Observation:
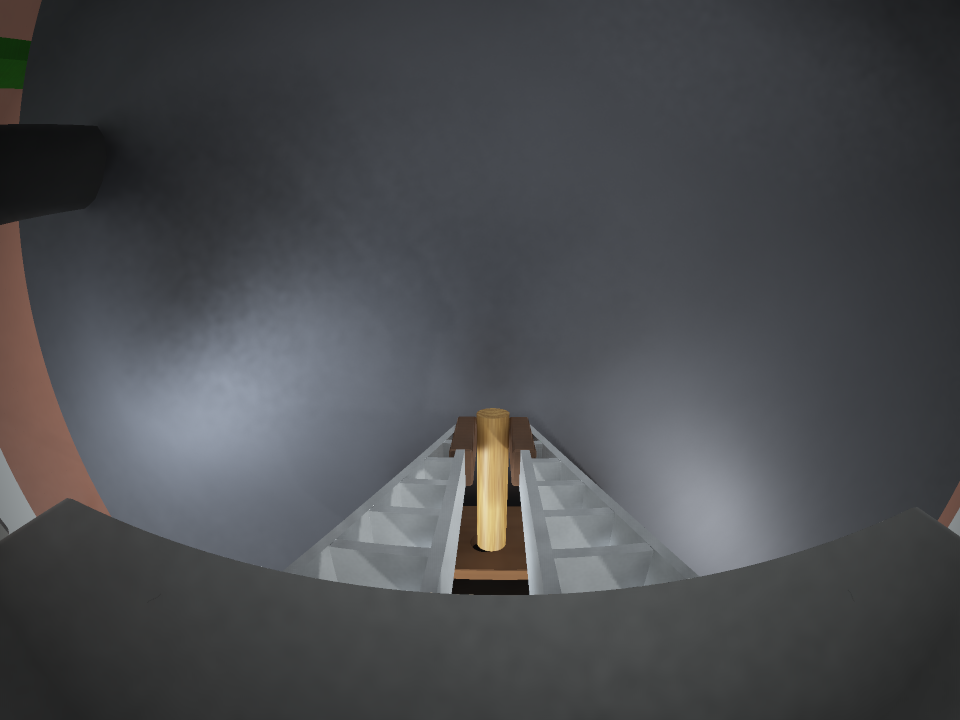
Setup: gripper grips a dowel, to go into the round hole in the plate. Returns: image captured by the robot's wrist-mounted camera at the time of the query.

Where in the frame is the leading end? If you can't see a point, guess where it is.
(491, 542)
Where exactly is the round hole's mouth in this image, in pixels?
(484, 541)
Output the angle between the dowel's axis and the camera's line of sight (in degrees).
52
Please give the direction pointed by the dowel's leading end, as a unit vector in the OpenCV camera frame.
[0.00, 0.98, 0.19]
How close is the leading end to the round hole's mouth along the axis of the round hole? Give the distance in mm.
10.7 mm
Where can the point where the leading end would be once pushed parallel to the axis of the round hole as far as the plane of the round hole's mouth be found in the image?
(491, 558)
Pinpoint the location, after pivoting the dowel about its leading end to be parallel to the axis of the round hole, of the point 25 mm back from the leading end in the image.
(492, 497)
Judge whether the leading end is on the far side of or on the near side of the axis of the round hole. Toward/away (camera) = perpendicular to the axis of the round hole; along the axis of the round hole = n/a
near side
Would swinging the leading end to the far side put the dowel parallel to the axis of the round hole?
yes
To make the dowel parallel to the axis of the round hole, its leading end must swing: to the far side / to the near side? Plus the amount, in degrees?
10° to the far side
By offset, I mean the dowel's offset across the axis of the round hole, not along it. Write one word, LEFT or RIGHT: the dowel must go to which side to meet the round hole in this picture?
LEFT
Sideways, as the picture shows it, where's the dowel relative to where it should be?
Too far right
